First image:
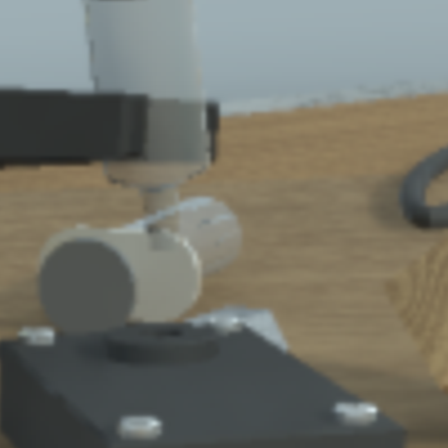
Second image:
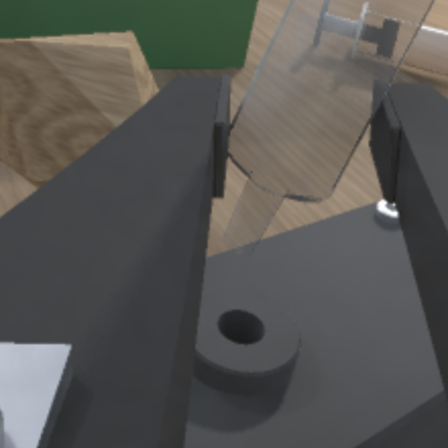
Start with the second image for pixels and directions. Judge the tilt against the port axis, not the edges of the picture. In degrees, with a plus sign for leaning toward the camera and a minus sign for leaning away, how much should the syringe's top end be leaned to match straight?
+1.7°
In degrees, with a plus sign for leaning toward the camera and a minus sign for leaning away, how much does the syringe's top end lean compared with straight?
-1.7°
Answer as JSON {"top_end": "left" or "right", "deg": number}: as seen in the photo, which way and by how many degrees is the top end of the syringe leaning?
{"top_end": "right", "deg": 12.6}
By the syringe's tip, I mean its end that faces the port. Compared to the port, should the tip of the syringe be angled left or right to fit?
Right.
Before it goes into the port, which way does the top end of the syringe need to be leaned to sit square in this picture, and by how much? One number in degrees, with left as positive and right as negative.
12.6°
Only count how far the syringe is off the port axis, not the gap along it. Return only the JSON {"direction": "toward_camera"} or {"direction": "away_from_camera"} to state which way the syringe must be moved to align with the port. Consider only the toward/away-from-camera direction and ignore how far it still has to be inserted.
{"direction": "away_from_camera"}
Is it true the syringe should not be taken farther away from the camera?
No
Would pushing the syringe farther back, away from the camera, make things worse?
No
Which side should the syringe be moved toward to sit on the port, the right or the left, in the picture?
right
